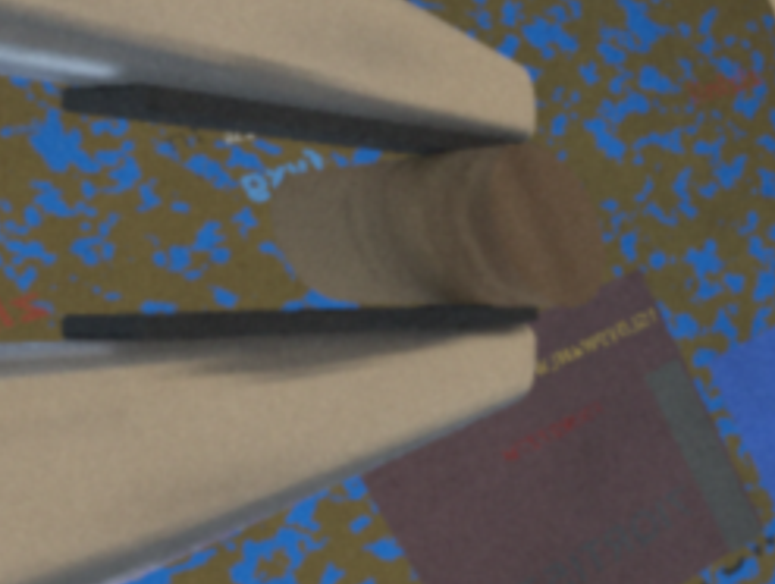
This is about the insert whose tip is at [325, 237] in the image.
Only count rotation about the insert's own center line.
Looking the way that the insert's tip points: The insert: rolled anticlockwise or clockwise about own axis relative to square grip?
Anticlockwise
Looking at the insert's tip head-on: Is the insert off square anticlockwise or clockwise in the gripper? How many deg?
23° clockwise
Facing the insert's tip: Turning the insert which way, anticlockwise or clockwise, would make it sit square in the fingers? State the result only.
Anticlockwise
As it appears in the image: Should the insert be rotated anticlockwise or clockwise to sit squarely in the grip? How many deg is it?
23° clockwise
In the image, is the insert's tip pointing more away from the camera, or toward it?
Away
